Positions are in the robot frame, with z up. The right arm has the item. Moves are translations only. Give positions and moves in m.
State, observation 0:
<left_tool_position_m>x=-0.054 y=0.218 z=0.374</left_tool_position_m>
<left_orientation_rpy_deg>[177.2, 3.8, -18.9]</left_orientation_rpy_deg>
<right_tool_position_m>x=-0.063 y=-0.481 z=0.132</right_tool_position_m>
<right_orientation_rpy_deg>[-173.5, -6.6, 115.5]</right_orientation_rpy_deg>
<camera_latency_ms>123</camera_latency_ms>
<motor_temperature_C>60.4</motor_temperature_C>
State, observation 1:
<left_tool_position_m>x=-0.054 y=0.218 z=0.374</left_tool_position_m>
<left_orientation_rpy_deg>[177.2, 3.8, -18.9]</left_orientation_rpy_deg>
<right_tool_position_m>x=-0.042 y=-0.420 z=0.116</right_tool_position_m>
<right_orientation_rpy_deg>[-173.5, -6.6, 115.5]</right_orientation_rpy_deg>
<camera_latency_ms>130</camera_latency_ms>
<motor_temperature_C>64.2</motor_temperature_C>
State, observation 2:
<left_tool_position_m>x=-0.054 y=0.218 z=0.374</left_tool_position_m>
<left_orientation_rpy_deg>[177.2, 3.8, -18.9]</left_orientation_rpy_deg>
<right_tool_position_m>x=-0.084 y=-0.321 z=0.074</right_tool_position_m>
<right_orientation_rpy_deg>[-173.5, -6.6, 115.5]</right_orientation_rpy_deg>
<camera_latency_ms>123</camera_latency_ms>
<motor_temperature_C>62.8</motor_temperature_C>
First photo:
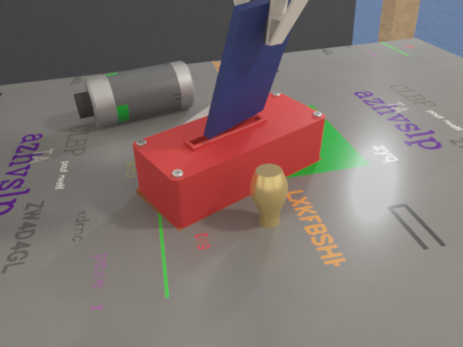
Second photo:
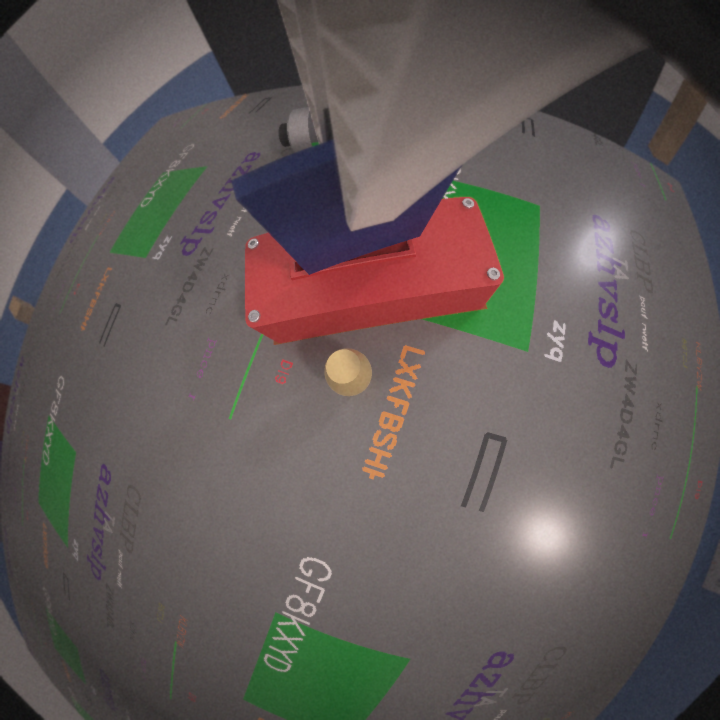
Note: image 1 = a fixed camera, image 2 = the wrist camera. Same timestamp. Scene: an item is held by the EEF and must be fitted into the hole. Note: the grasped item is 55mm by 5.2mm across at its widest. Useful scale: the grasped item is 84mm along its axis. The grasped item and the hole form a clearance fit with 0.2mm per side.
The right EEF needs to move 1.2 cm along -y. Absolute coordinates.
x=-0.084 y=-0.333 z=0.074
